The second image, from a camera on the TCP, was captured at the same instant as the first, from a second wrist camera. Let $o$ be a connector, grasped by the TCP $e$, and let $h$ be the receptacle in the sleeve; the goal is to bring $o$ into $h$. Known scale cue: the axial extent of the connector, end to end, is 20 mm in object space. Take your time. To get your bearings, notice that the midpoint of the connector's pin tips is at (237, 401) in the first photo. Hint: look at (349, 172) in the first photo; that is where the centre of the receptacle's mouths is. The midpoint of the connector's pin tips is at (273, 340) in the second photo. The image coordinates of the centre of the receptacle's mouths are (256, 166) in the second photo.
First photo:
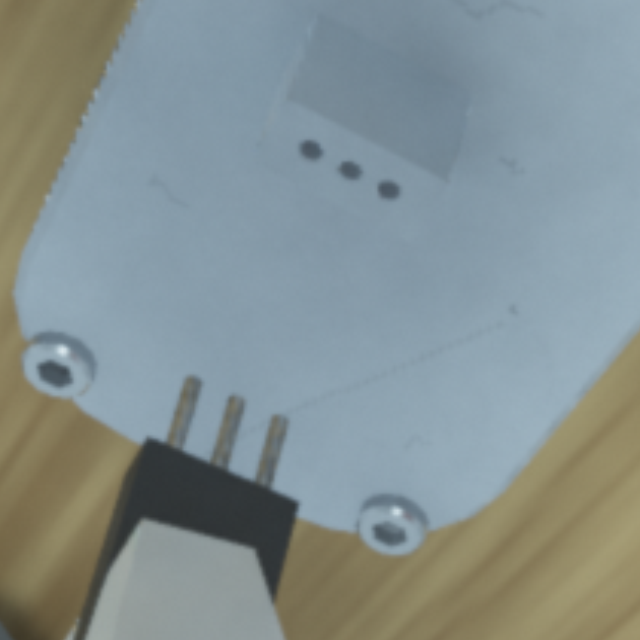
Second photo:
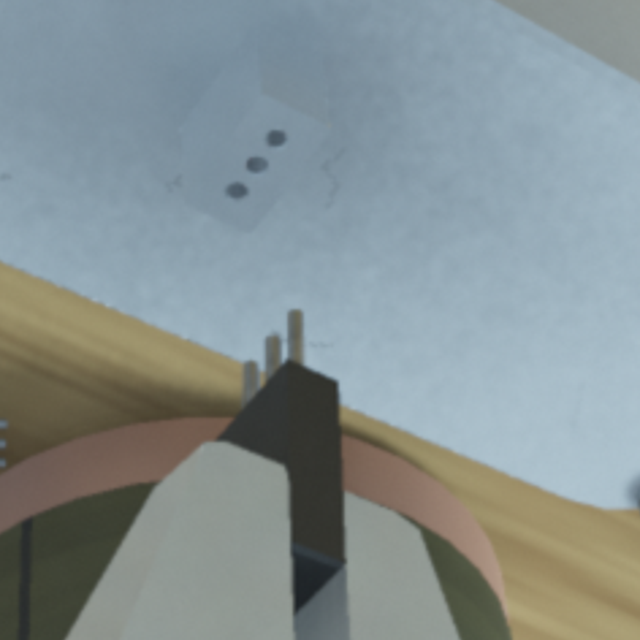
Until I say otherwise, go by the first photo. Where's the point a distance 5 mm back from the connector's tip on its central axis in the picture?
(216, 472)
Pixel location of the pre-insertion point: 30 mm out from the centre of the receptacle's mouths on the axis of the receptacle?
(221, 558)
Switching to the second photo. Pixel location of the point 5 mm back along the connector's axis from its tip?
(273, 400)
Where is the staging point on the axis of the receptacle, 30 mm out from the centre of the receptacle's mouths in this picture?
(281, 494)
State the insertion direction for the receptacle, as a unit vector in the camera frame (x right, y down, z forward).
[-0.12, -0.77, 0.62]
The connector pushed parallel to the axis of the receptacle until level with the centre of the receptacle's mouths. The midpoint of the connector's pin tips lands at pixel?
(257, 142)
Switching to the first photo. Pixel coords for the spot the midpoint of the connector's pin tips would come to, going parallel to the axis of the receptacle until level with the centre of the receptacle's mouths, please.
(317, 168)
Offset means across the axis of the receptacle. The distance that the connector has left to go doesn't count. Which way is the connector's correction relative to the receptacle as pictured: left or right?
Right
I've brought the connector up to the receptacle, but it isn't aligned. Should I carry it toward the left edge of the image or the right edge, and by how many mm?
The right edge, 2 mm
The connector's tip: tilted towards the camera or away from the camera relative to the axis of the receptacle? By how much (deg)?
towards, 1.7°
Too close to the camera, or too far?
Too far.
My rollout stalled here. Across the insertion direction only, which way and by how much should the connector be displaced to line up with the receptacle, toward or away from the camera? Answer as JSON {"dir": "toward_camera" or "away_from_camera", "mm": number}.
{"dir": "toward_camera", "mm": 1}
